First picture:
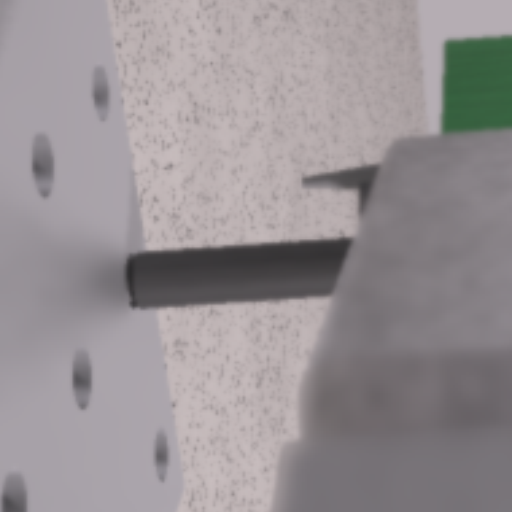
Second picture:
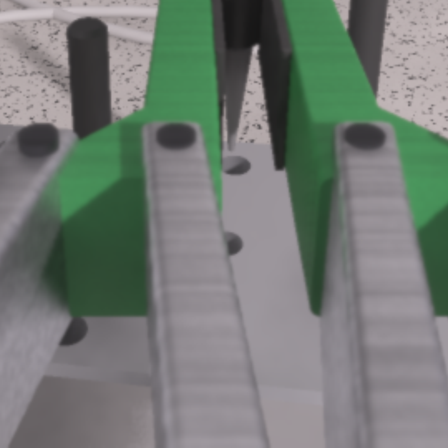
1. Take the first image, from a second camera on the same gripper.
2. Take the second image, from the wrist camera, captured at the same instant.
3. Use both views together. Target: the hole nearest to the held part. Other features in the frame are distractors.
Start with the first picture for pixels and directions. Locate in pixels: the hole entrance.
(43, 163)
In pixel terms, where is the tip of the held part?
(301, 182)
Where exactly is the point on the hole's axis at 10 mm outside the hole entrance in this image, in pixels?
(134, 157)
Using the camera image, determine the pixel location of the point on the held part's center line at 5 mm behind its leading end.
(350, 179)
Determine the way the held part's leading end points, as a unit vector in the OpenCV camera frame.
[-1.00, 0.08, -0.04]
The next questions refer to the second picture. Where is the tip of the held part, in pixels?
(231, 149)
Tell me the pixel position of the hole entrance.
(224, 243)
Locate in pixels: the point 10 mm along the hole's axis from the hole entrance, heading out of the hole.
(225, 204)
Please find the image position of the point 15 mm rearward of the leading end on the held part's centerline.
(235, 75)
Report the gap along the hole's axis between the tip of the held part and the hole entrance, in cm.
2.91 cm
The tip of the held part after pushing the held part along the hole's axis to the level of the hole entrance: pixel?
(227, 272)
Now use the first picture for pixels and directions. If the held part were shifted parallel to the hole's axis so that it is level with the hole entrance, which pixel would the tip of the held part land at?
(23, 202)
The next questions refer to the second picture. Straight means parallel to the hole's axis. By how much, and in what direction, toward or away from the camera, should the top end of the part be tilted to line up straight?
4° toward the camera
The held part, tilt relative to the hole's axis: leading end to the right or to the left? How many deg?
Left, 1 degree
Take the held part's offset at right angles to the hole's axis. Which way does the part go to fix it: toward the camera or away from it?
Away from the camera, 8.3 mm.
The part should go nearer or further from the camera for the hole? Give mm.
Further, 8.3 mm.
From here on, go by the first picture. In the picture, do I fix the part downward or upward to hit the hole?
Fix it upward in the picture.
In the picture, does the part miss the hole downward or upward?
It misses downward in the picture.
